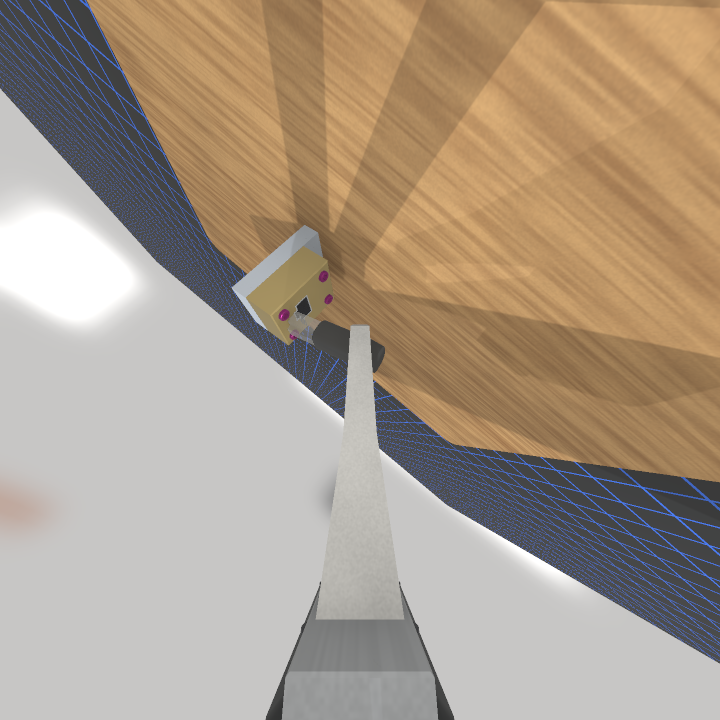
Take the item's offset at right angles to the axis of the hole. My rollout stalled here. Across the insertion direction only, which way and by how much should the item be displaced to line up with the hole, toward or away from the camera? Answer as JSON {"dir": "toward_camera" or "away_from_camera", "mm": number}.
{"dir": "away_from_camera", "mm": 4}

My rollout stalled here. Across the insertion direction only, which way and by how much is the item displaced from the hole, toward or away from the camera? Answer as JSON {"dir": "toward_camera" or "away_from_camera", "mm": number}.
{"dir": "toward_camera", "mm": 4}

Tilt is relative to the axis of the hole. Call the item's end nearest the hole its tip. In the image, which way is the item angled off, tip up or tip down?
Tip down

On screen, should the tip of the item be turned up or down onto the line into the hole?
up

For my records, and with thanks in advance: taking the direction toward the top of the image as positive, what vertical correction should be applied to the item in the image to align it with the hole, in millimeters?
+9 mm

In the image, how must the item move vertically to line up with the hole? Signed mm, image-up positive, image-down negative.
+9 mm

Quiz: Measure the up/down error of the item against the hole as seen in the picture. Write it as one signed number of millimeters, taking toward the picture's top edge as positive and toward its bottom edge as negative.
-9 mm

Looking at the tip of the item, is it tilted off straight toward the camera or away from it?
Away

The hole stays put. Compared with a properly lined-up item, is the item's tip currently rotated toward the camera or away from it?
The tip is rotated 3° away from the camera.
